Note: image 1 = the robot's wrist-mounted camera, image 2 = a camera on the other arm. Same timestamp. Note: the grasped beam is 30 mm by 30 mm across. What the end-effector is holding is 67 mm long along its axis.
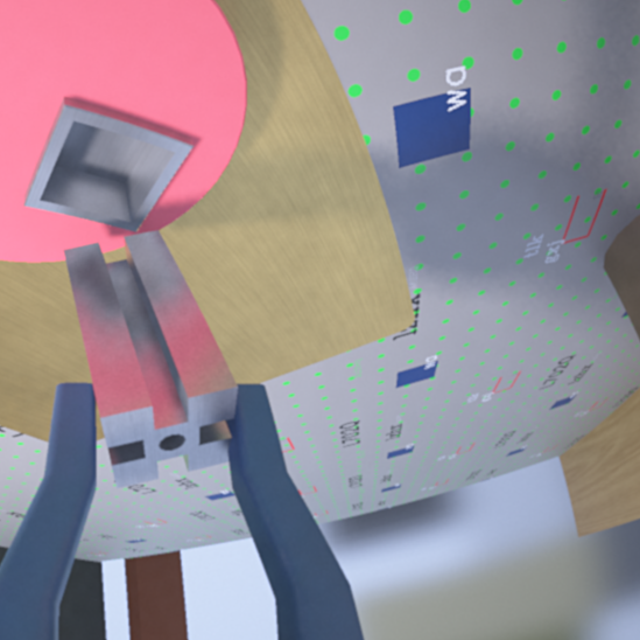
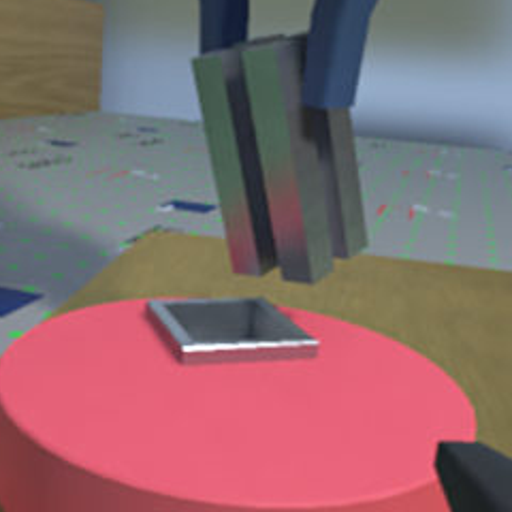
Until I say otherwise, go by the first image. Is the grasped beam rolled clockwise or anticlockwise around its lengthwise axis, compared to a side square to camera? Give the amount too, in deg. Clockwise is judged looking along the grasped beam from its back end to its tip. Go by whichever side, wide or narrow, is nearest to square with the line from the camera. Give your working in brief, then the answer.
Across its tip, its midline runs from x=72, y=287 to x=161, y=268
Square to the camera, that would run from x=73, y=293 to x=160, y=263
So it's rolled about 9° clockwise
Final answer: clockwise, 9°
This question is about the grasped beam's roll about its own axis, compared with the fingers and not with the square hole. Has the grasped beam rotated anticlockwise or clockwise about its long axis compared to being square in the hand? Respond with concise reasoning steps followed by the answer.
Across its tip, its midline runs from x=72, y=287 to x=161, y=268
Square in the fingers, that would run from x=71, y=282 to x=161, y=274
So it's rolled about 9° anticlockwise
Final answer: anticlockwise
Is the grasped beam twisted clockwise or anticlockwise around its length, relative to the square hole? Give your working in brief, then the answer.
Across its tip, its midline runs from x=72, y=287 to x=161, y=268
Matched to the square hole, that would run from x=73, y=268 to x=157, y=287
So it's rolled about 29° anticlockwise
Final answer: anticlockwise
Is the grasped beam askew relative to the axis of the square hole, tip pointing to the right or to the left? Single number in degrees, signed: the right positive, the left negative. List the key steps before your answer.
Tip at x=117, y=278
50 mm back along its center line: x=155, y=390
If it were straight, that would be at x=131, y=419
The difference has a component of 25.3 px to the right
At about 3.78 px/mm, that's 25.3 / 3.78 = 6.7 mm
Its back end leans asin(6.7 / 50) = 8° that way, so its tip points to the left
Final answer: -8
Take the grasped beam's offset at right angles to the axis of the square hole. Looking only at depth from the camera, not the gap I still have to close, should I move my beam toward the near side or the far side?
Toward the near side.
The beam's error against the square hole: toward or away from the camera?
Away
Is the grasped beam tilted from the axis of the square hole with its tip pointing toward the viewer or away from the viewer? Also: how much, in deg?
away, 15°
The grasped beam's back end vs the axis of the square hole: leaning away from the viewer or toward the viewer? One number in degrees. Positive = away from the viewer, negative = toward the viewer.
-15
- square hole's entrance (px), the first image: x=105, y=175
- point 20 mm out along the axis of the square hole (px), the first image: x=110, y=221
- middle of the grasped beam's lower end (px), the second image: x=300, y=259
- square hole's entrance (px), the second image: x=227, y=319
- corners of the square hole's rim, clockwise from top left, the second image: x=161, y=303, x=256, y=300, x=299, y=336, x=193, y=341
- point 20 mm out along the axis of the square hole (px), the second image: x=233, y=251
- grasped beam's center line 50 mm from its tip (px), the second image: x=273, y=100
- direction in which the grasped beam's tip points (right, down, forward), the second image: [0.21, 0.92, 0.33]
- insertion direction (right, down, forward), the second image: [-0.07, 0.96, 0.26]
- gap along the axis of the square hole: 13.1 mm
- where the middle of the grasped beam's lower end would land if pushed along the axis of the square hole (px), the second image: x=295, y=299
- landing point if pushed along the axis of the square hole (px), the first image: x=113, y=248
